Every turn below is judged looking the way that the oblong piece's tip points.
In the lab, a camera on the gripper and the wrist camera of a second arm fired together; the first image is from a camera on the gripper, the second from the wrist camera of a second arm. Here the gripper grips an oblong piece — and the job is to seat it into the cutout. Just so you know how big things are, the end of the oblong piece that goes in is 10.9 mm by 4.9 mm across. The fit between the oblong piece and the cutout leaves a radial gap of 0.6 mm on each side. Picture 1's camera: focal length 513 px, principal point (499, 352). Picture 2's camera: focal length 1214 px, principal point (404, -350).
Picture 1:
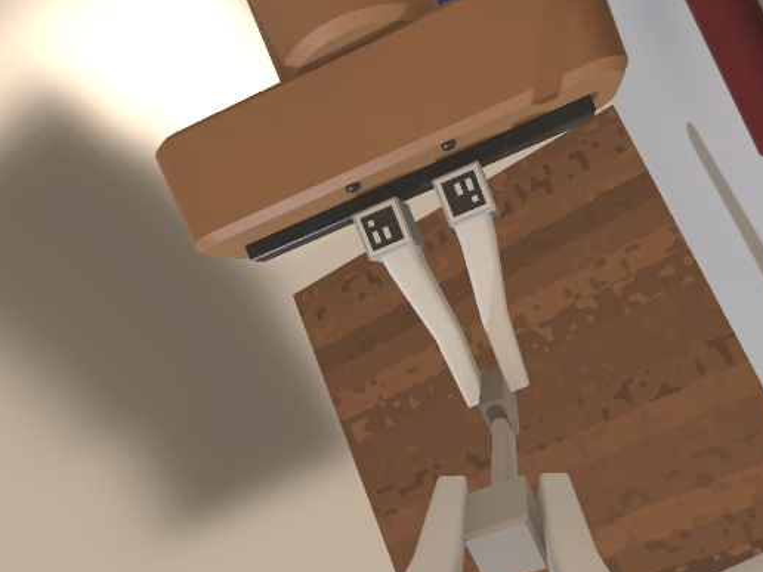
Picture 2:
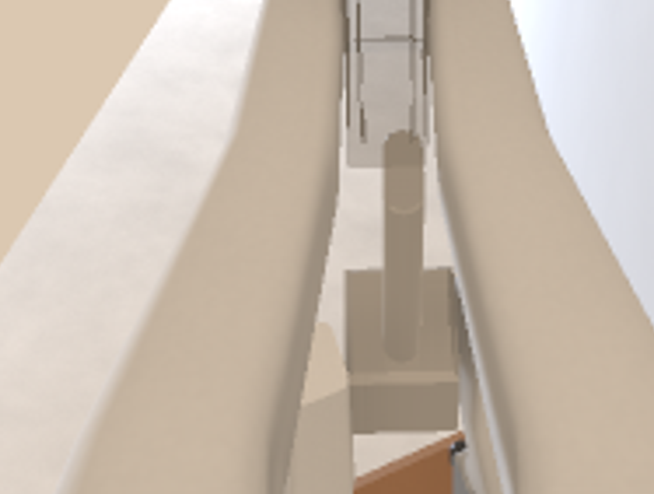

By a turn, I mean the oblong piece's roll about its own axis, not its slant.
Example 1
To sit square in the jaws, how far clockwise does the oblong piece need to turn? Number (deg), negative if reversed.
20
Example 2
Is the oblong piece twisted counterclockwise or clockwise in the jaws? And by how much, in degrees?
counterclockwise, 20 degrees
